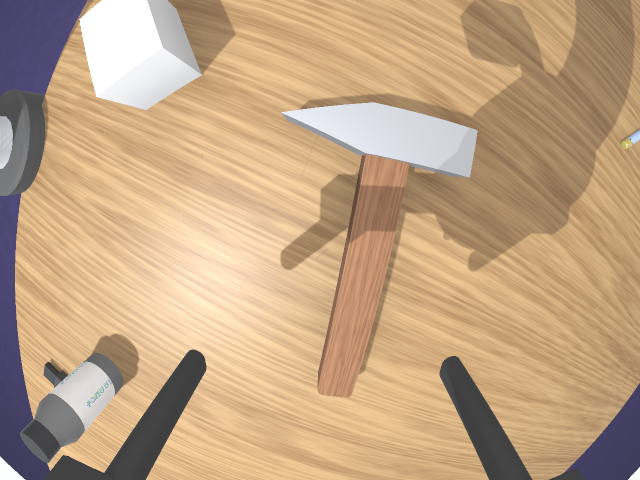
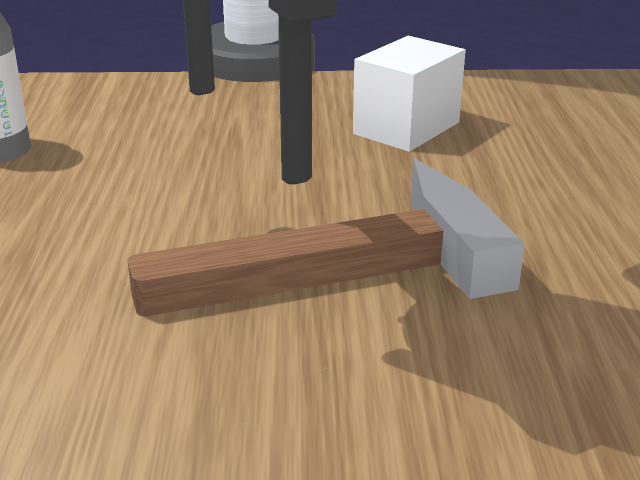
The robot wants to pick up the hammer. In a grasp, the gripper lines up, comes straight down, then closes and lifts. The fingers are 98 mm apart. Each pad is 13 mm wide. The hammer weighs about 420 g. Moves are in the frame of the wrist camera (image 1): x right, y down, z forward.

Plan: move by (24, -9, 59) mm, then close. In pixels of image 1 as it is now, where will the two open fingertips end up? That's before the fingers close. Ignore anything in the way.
(279, 311) and (441, 312)

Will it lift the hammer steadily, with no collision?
No
